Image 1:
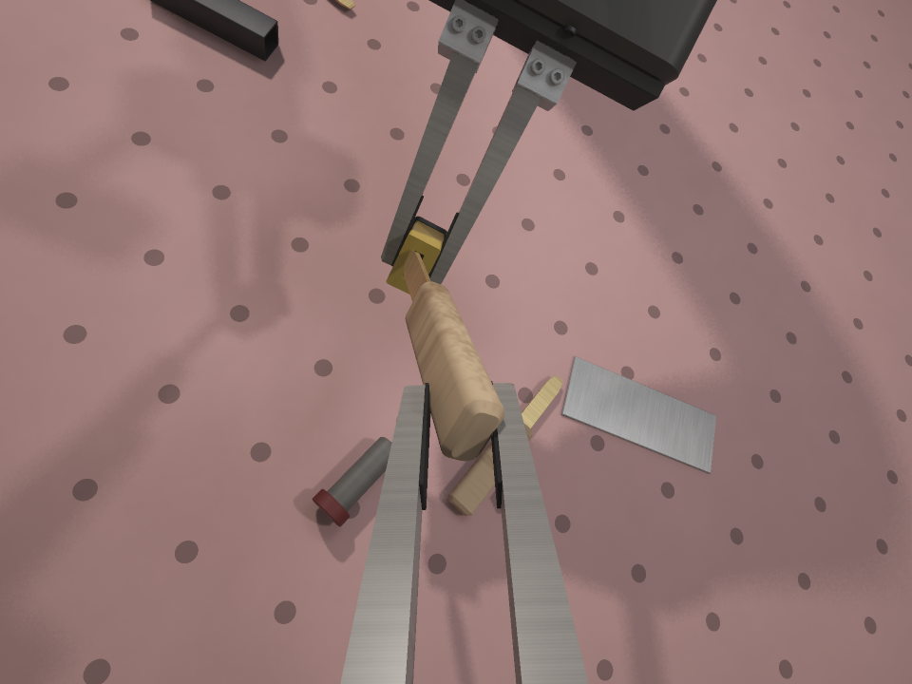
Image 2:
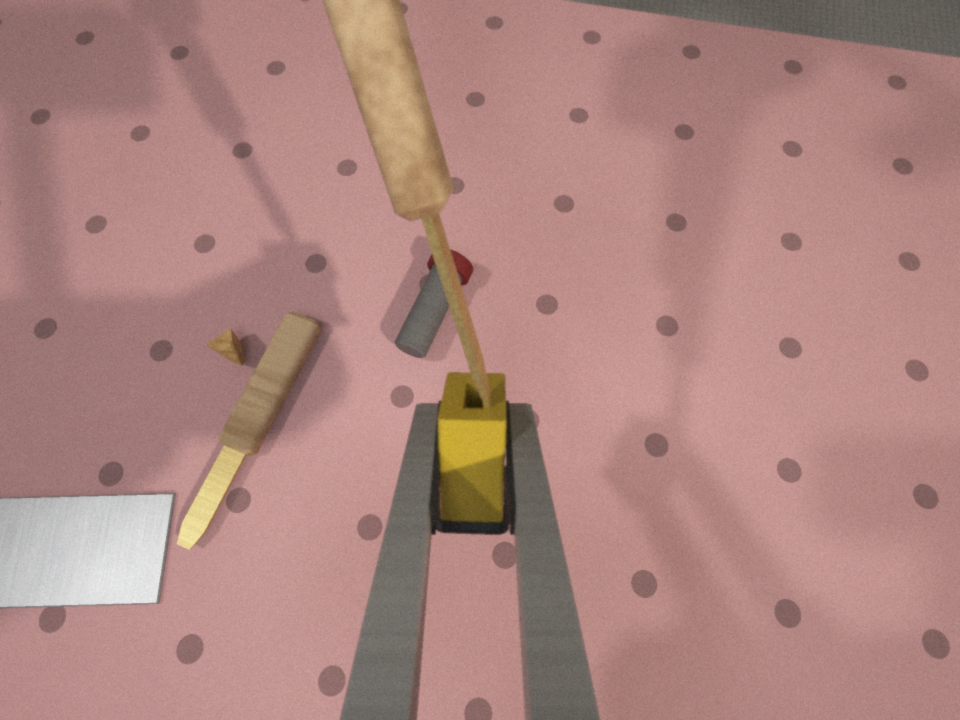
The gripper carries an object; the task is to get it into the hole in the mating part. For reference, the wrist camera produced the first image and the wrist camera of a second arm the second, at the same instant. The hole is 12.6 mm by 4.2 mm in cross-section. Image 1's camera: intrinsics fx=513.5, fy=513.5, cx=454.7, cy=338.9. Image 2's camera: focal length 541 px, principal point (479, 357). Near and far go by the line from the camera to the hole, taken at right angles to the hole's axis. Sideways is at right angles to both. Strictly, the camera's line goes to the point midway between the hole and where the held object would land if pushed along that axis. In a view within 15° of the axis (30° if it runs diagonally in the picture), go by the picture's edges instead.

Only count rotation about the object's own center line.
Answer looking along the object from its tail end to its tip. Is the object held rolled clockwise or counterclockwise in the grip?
Clockwise
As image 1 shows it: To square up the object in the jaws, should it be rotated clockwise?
No
